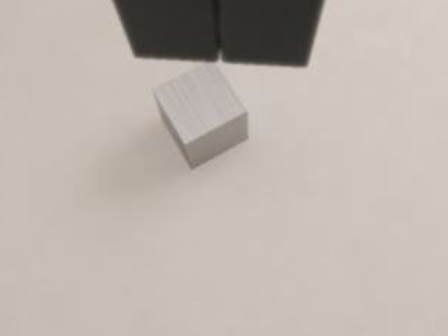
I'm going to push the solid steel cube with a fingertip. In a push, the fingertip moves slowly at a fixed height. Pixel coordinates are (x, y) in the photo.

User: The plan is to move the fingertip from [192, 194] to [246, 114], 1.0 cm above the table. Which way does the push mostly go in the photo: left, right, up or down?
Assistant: up

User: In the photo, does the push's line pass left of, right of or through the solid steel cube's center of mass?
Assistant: Right of it

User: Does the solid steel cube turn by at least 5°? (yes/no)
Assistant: yes
